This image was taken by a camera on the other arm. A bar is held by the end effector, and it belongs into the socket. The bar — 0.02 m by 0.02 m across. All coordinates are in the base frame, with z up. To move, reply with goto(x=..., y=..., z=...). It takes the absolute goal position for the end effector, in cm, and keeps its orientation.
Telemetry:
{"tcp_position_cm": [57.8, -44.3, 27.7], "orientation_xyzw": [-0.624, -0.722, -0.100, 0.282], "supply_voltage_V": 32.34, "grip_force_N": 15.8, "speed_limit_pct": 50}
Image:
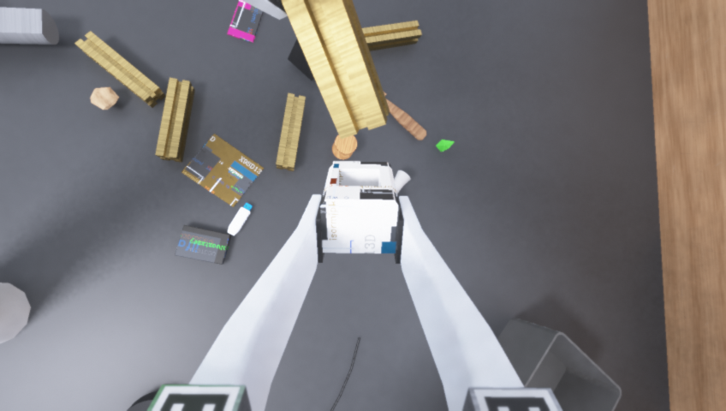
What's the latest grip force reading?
15.8 N
